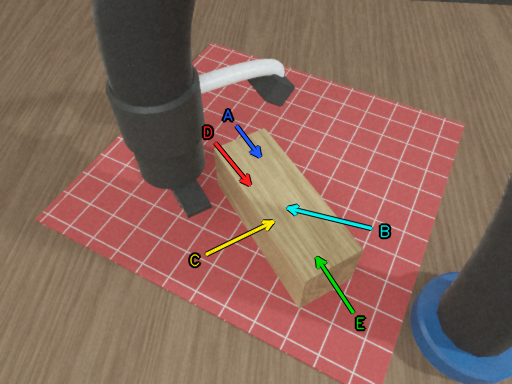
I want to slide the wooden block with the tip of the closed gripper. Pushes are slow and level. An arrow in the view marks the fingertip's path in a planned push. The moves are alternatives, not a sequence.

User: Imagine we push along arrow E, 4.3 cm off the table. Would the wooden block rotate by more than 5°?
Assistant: No.

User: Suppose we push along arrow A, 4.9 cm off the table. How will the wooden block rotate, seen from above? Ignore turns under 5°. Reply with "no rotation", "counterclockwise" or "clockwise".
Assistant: no rotation
